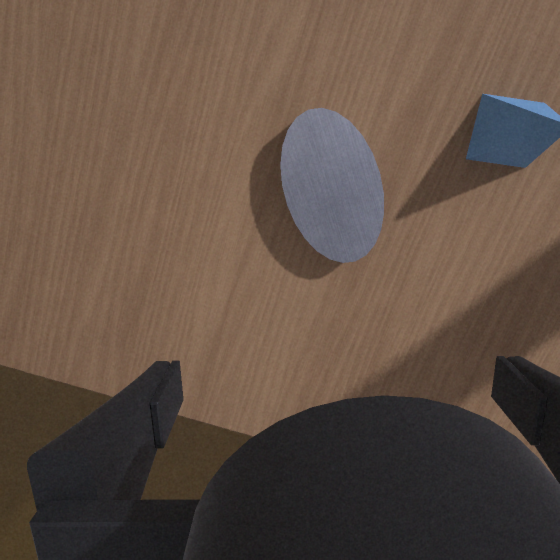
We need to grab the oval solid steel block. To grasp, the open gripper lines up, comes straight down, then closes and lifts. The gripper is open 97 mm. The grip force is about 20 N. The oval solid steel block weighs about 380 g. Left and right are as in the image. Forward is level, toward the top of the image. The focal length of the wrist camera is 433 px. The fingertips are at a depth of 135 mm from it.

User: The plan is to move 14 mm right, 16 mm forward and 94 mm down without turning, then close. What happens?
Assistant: The fingers miss it, and close on air.
